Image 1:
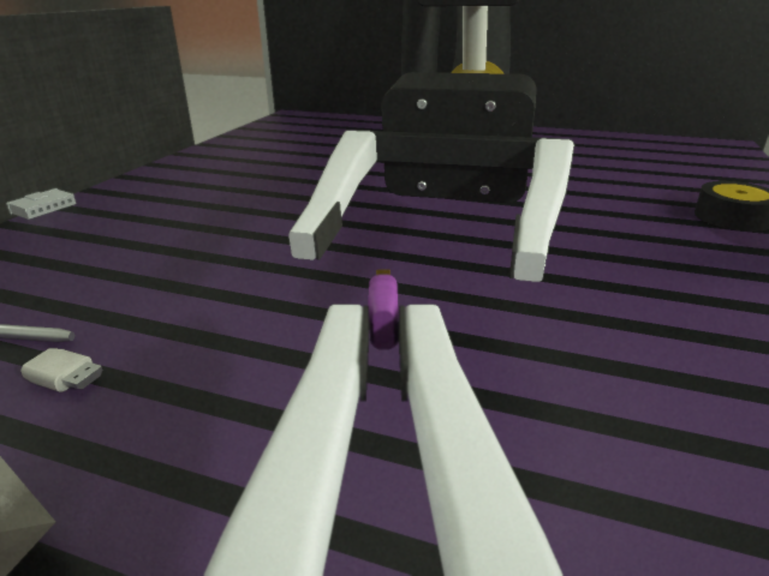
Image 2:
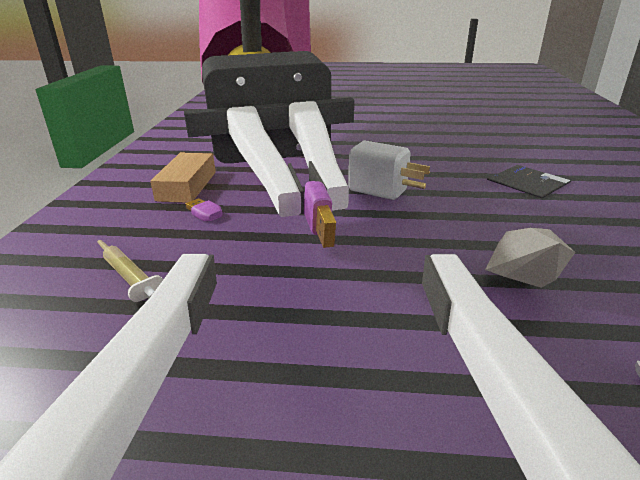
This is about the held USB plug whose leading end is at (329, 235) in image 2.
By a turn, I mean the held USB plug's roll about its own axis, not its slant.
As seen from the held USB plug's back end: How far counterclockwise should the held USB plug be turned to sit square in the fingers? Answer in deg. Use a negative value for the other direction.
-2
